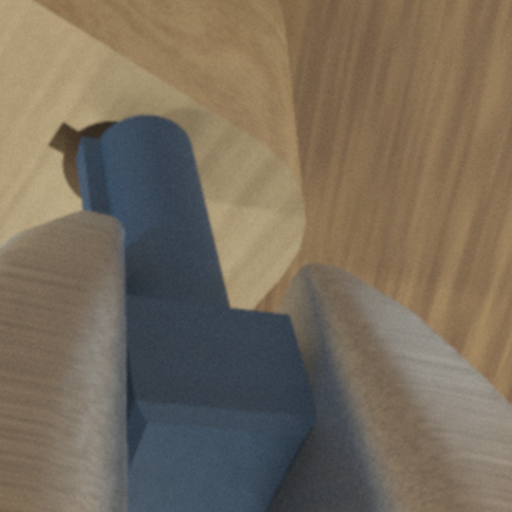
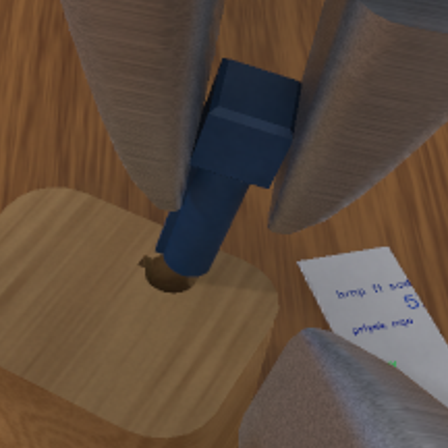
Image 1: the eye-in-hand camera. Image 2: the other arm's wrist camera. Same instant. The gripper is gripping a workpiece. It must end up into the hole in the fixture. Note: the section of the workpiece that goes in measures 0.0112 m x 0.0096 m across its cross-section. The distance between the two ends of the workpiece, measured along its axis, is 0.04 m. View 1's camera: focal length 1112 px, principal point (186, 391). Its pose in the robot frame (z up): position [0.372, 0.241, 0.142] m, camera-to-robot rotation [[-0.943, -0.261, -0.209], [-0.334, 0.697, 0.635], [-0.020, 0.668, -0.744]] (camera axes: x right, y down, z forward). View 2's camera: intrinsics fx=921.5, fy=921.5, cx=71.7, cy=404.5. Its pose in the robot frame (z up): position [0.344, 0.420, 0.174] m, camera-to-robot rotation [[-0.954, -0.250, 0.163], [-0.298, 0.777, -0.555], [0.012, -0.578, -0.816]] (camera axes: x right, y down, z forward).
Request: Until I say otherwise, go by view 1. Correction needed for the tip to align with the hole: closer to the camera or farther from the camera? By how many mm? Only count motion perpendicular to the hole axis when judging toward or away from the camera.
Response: Farther, 2.7 mm
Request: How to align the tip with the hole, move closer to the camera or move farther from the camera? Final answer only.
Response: Farther
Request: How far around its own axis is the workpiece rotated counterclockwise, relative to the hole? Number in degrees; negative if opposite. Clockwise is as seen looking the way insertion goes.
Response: 17.8
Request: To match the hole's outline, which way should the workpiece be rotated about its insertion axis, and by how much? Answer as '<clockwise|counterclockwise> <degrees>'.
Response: clockwise 17.8
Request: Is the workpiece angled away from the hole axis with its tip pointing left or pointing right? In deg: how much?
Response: Left, 9.6°
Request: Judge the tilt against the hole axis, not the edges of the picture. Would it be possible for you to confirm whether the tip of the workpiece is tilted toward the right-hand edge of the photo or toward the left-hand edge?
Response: It is tilted toward the left-hand edge.
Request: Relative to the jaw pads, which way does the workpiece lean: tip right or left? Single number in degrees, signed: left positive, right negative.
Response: 7.8
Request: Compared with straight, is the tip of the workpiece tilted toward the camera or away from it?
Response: The tip is tilted 4.2° toward the camera.
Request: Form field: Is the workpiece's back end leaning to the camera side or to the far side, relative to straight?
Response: The back end leans 4.2° to the far side.
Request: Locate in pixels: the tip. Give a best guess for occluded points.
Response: (143, 157)
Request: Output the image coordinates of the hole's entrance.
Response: (113, 167)
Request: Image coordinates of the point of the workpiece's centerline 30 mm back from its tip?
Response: (185, 383)
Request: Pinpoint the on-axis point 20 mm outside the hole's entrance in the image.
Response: (97, 288)
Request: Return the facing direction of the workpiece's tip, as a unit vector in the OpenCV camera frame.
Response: [-0.14, -0.73, 0.67]
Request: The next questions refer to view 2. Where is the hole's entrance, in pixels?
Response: (171, 273)
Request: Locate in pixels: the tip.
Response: (187, 257)
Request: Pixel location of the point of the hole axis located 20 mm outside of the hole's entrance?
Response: (182, 192)
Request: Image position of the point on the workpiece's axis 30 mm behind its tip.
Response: (238, 140)
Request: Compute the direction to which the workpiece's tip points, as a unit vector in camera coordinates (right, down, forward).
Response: [-0.17, 0.50, 0.85]
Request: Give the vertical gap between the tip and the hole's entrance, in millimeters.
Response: 2.0 mm
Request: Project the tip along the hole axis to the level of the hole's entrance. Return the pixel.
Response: (186, 264)
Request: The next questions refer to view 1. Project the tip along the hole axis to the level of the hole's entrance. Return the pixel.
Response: (144, 147)
